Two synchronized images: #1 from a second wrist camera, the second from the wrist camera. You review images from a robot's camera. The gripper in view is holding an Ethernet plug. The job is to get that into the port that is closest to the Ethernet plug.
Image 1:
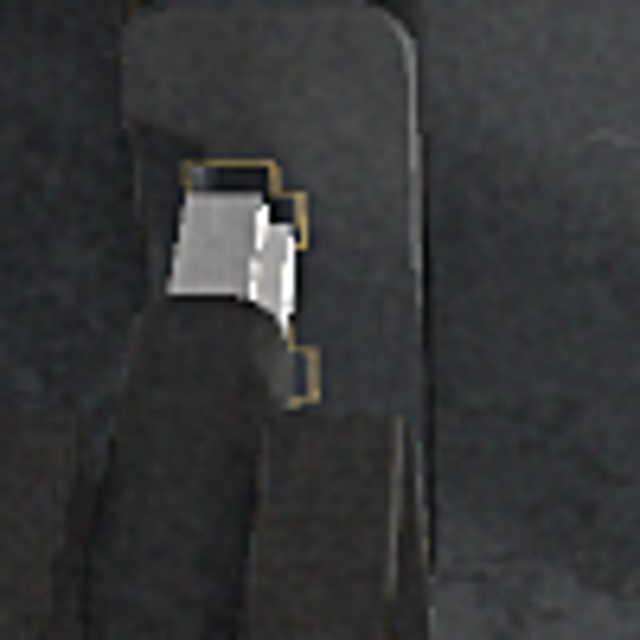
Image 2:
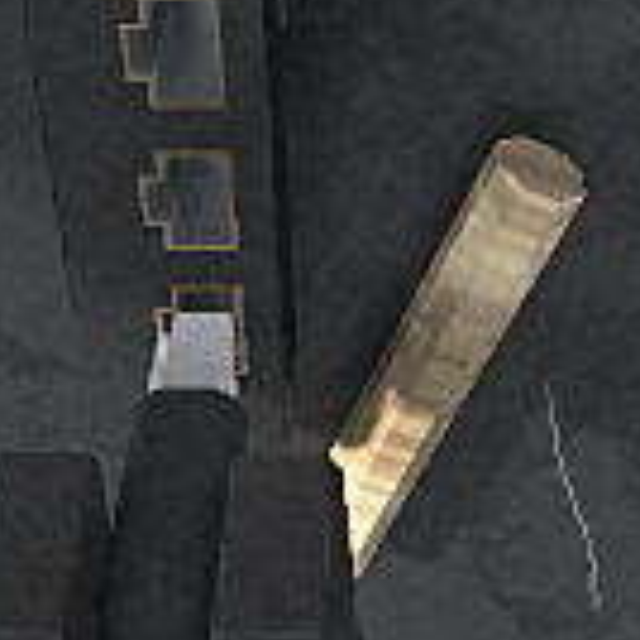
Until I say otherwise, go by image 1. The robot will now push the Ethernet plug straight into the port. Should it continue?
Yes. It's lined up and straight, so push it straight in.
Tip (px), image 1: (230, 245)
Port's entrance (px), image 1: (234, 219)
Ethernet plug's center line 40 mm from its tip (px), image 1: (178, 588)
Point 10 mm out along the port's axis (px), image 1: (223, 293)
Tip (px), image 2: (207, 350)
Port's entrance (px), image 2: (209, 330)
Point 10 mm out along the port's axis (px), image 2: (201, 385)
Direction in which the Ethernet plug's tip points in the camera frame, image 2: [0.02, -0.65, 0.76]
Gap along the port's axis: 4 mm
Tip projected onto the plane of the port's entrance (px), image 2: (210, 331)
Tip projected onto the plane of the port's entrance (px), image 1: (234, 219)
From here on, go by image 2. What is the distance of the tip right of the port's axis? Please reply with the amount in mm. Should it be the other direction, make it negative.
0
